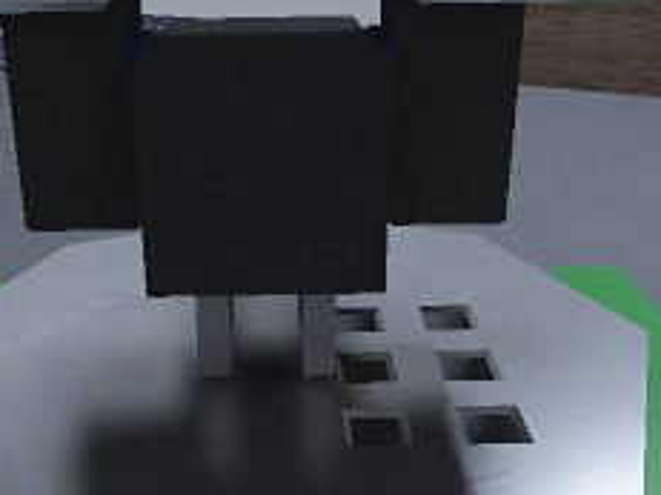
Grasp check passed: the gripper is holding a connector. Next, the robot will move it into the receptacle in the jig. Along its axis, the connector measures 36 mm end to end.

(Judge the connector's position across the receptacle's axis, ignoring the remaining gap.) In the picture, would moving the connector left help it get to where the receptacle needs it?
No
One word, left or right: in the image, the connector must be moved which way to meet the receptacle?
right
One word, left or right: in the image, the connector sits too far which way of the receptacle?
left
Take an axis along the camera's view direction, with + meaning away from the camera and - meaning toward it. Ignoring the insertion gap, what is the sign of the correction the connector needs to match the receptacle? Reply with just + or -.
-
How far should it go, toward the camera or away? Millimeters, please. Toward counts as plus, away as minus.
+9.7 mm
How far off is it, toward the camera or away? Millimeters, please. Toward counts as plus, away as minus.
-9.7 mm
